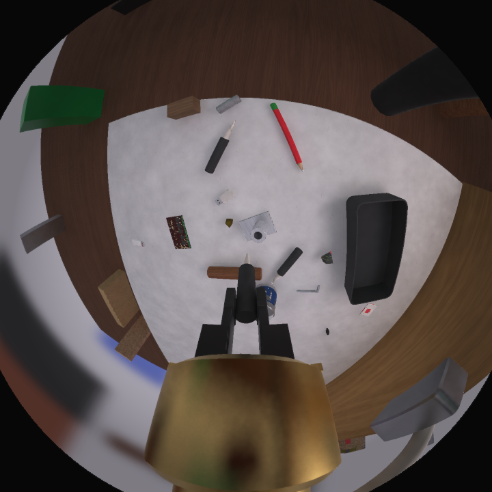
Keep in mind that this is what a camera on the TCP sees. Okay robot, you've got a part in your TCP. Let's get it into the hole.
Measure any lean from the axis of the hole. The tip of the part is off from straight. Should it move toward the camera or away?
toward
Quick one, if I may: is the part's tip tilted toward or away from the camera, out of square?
Away
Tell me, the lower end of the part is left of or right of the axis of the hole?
left
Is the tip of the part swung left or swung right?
It's swung left.
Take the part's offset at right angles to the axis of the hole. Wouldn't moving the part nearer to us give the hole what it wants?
No
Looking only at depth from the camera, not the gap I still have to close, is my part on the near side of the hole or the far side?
It's on the near side.
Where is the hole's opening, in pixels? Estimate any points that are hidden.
(258, 235)
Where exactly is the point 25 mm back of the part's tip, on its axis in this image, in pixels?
(246, 263)
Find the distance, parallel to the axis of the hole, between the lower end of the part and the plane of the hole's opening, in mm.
Can't tell exactly from this far: roughly 48 to 77 mm. A closer look would help.
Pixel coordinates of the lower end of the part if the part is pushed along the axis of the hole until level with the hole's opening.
(255, 232)
